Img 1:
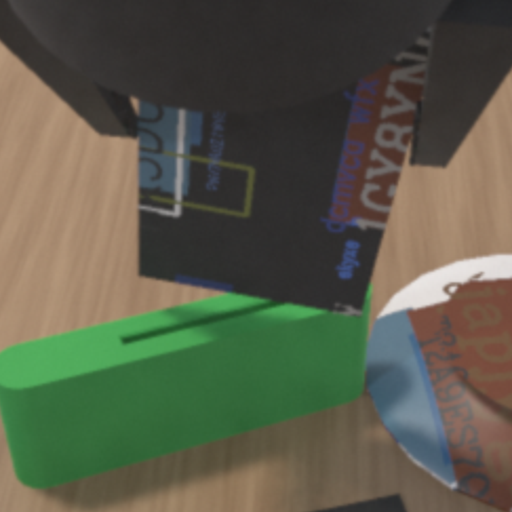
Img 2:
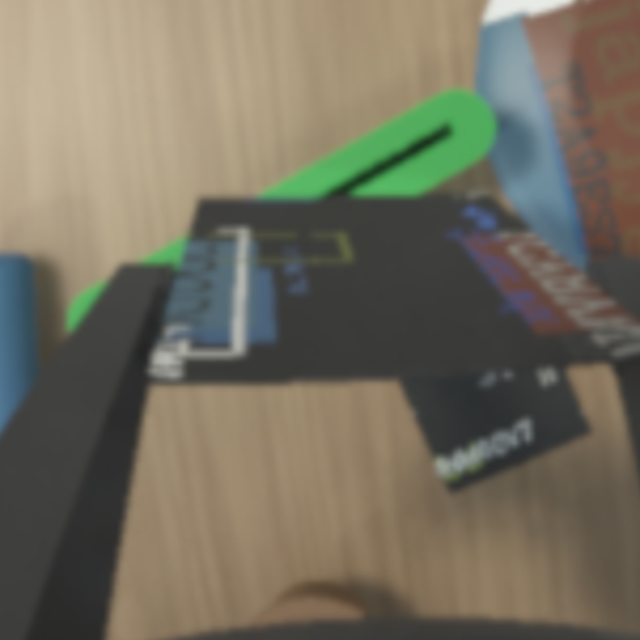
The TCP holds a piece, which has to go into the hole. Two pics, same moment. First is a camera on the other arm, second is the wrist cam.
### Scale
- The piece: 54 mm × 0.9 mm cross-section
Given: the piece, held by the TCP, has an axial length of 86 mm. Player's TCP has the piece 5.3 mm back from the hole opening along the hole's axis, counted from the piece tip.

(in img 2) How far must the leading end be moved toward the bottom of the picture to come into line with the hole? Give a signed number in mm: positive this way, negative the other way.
0.6
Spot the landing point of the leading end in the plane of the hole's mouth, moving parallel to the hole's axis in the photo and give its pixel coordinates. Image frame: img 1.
(250, 312)
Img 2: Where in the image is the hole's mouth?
(325, 199)
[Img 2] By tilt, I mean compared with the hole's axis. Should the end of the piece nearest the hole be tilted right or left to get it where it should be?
right
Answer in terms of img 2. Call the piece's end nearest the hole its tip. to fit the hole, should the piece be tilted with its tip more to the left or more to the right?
right
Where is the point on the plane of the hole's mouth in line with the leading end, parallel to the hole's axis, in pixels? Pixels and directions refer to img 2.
(345, 197)
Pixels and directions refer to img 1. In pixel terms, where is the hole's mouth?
(234, 312)
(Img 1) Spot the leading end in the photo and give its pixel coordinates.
(250, 296)
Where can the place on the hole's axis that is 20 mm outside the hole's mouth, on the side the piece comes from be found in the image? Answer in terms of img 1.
(232, 248)
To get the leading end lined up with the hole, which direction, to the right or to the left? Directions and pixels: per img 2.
left
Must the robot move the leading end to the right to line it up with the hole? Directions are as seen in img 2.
no
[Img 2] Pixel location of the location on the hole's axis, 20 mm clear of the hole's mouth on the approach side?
(319, 203)
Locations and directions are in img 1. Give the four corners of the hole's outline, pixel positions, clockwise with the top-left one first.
(120, 336), (337, 283), (341, 289), (123, 343)
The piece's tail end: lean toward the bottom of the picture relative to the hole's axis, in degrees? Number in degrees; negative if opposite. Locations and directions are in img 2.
10.5
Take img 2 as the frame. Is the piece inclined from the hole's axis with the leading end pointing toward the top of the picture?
yes
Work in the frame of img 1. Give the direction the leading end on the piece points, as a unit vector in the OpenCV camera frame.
[-0.14, 0.59, 0.79]
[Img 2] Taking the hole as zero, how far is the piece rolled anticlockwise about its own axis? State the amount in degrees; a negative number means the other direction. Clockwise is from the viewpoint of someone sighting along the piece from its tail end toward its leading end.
-28.9
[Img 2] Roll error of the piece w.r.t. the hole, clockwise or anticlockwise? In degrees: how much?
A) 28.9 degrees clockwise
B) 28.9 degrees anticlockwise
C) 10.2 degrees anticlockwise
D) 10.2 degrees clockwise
A
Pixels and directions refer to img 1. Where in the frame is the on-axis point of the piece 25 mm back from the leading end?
(259, 228)
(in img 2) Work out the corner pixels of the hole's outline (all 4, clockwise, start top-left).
(197, 263), (449, 122), (455, 134), (203, 274)
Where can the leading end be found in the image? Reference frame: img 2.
(344, 197)
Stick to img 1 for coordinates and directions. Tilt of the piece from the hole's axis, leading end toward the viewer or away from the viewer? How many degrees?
11.7 degrees away
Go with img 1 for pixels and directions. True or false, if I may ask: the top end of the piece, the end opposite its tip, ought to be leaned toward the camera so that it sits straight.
False
